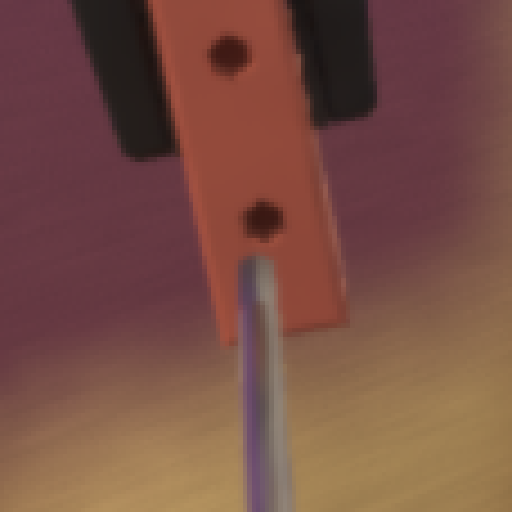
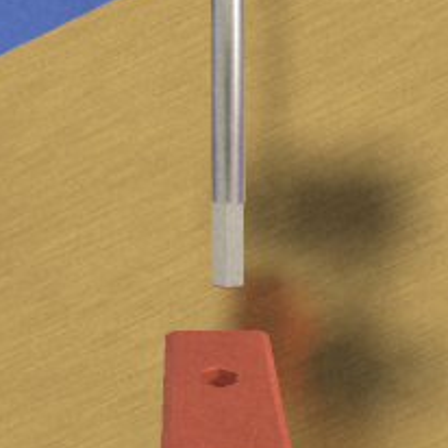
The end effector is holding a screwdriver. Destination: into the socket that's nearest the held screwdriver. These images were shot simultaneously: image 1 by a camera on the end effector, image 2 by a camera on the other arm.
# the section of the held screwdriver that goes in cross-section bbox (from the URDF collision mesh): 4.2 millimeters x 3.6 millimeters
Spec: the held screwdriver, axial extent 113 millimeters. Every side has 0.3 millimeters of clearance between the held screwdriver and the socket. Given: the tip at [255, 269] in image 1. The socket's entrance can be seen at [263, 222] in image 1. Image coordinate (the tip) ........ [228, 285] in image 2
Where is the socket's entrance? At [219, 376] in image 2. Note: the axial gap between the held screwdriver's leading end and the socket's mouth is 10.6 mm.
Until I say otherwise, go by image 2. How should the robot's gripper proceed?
Swing the screwdriver's rear end 13 degrees nearer to the camera, pivoting on its tip. Roll it 9 degrees anticlockwise, as seen from its rear end. Move the screwdriver 1.0 mm to the left and 2.0 mm nearer to the camera. Then slide it straight in.
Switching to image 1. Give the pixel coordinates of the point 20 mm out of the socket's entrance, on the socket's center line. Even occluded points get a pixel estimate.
[261, 275]
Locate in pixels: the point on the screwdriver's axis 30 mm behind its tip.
[265, 440]
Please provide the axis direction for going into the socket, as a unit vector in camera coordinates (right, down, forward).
[0.05, -0.15, 0.99]
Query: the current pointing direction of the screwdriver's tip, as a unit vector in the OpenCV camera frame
[0.00, -0.37, 0.93]
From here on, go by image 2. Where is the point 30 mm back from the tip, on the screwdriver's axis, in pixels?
[228, 37]
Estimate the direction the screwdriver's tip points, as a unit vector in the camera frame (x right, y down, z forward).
[0.00, 1.00, -0.07]
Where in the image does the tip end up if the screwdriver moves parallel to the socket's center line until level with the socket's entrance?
[227, 368]
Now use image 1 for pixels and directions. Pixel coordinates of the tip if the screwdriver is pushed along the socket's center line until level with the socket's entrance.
[257, 242]
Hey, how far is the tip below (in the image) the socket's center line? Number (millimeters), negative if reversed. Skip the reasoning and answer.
2.1
